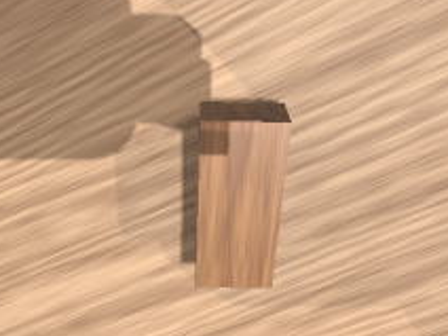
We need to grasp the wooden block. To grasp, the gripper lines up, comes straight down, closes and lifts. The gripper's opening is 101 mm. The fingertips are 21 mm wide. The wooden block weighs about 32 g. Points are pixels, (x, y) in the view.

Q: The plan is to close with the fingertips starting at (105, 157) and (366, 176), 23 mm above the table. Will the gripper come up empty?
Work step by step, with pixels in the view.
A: Way in: clear.
Between the pads: nothing. They close 3 mm short of it.
Answer: Yes
